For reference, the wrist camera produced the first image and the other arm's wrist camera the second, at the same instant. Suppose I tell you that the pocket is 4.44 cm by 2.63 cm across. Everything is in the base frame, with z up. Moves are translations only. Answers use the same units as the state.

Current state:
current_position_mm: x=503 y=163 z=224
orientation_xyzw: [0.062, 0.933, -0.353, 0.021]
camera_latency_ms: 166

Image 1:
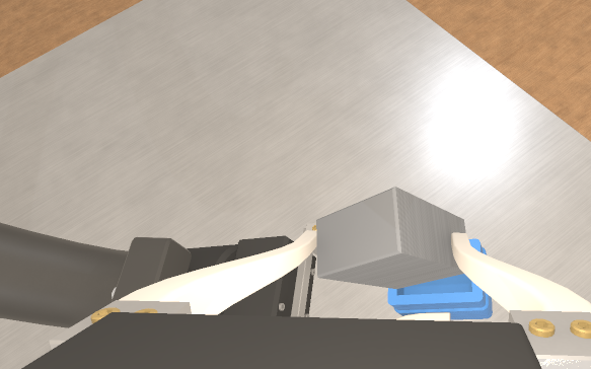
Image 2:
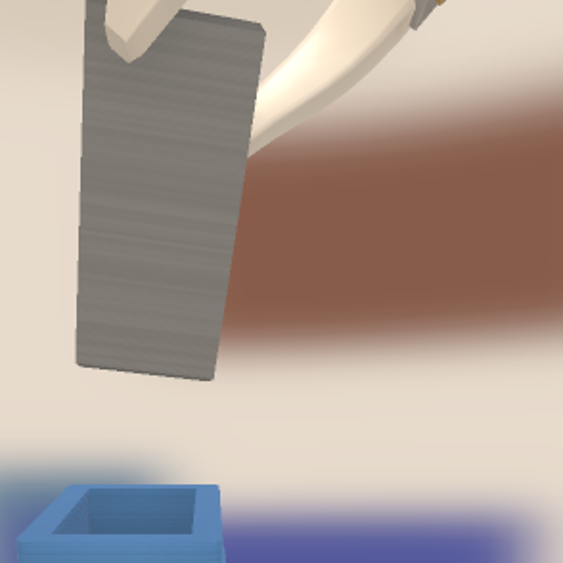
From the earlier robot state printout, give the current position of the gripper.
x=503 y=163 z=224
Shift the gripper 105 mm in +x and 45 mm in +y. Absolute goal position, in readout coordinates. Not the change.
x=608 y=208 z=224
